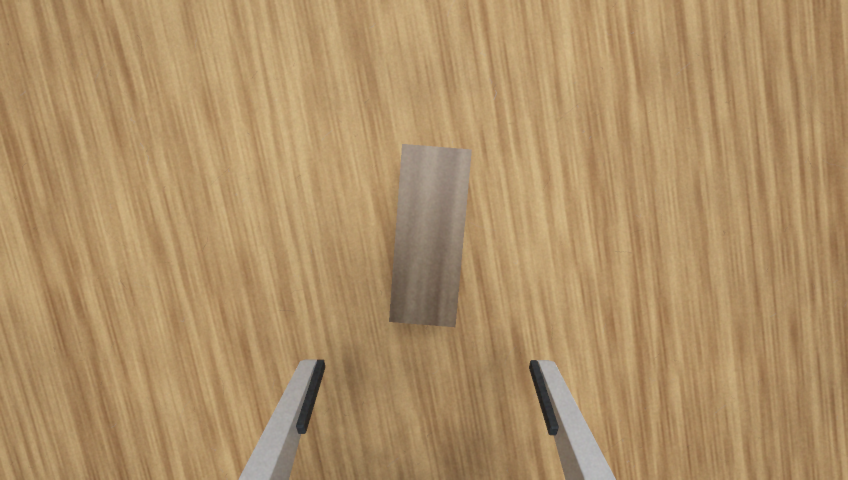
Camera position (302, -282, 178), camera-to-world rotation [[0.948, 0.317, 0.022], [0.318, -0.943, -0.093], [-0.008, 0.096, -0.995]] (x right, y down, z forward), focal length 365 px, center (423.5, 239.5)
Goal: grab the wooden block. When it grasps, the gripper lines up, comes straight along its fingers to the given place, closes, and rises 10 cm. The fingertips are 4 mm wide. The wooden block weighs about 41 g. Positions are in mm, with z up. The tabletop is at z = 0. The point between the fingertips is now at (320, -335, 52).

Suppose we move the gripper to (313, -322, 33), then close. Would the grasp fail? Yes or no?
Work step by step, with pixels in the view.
Open fingertips: (331, 308) and (510, 308)
Their height above the table: 33 mm
Way in: clear.
The fingers overlap it by 5 mm from their tips.
Width at the pads: 26 mm
Once gripped, the pads press on it about 5° from head-on.
Weight: about 41 g
Center of mass: (429, 234)
The pads can hold that.
Answer: No

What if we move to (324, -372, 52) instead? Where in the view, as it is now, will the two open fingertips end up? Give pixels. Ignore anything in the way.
(304, 456) and (503, 457)

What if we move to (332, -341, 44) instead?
(356, 375) and (547, 376)

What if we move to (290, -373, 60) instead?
(204, 446) and (415, 447)

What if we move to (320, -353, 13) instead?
(337, 360) and (492, 360)

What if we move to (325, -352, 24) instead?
(342, 373) and (508, 373)
